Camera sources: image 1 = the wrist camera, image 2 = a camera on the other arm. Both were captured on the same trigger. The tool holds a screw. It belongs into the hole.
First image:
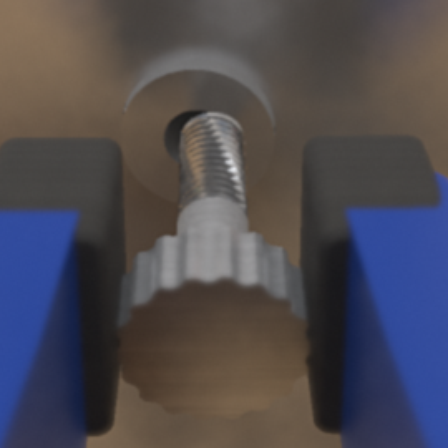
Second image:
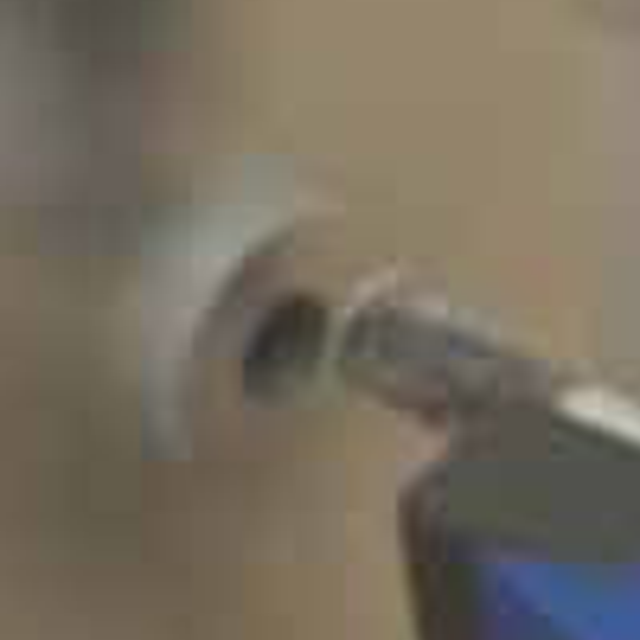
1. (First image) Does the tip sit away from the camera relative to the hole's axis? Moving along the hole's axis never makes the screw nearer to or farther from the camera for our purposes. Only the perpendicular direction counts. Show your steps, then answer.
The first image: tip at (212, 137), hole at (196, 139)
The second image: tip at (366, 326), hole at (286, 351)
Let g be the gap along the axis, d the offset away from the first image's camera, and s the offset to the right in the first image
s ≈ 1.4 mm
In the first image it looks -0.4 mm out along the axis: 0.48 g + 0.88 d - 0.01 s = -0.4
In the second image it looks 2.9 mm out along the axis: 0.81 g + 0.4 d + 0.43 s = 2.9
Solving: g = 4.2 mm, d = -2.7 mm
Answer: no

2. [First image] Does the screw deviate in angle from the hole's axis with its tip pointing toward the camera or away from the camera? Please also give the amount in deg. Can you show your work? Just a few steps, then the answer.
Tip at (212, 137)
20 mm back along its center line: (213, 285)
If it were straight, that would be at (197, 261)
The difference has a component of 23.2 px away from the camera
At about 10.79 px/mm, that's 23.2 / 10.79 = 2.2 mm
Its rear end leans asin(2.2 / 20) = 6° that way, so its tip points toward the camera
Answer: 6° toward

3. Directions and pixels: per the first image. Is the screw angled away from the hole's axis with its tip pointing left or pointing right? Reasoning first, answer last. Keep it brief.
Tip at (212, 137)
20 mm back along its center line: (213, 285)
If it were straight, that would be at (197, 261)
The difference has a component of 18.5 px right
At about 12.99 px/mm, that's 18.5 / 12.99 = 1.4 mm
Its rear end leans asin(1.4 / 20) = 4° that way, so its tip points left
Answer: left

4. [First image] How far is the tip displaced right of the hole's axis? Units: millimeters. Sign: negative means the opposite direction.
1.4

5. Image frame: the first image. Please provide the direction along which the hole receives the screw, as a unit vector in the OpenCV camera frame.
[0.04, -0.43, 0.90]

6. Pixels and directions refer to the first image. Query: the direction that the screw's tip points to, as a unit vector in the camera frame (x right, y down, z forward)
[-0.02, -0.53, 0.85]

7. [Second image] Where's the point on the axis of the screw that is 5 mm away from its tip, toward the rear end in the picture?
(446, 371)

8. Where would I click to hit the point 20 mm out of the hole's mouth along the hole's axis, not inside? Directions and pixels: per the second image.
(591, 514)

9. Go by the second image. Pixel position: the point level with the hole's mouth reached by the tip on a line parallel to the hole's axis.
(305, 294)

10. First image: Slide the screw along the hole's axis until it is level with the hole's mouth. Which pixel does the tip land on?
(214, 116)
